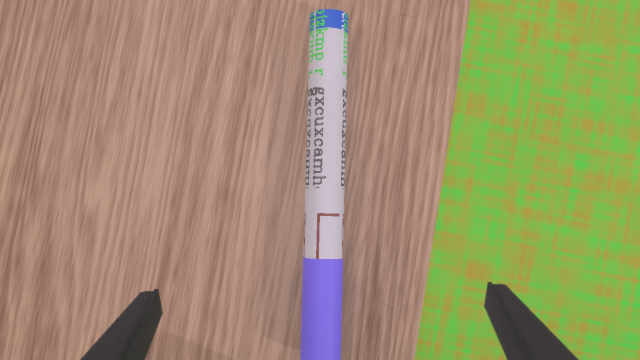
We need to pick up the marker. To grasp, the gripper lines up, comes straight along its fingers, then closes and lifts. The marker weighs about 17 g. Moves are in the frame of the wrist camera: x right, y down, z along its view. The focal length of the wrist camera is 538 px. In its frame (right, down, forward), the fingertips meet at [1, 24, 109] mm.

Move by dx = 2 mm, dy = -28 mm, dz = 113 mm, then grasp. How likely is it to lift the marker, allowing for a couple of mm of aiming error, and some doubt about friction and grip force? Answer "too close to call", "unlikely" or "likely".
likely

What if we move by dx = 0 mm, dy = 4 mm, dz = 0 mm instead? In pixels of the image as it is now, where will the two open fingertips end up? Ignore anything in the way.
[160, 322] and [485, 315]

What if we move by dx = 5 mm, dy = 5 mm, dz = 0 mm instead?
[183, 325] and [508, 319]

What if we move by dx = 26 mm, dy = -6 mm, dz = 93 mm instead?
[302, 229] and [477, 225]

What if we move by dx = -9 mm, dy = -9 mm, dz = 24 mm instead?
[153, 242] and [419, 237]

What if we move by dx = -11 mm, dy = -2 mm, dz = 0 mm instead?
[108, 289] and [432, 282]

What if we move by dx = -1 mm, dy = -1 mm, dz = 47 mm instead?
[203, 261] and [430, 257]

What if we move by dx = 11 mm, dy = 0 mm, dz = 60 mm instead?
[252, 257] and [462, 253]
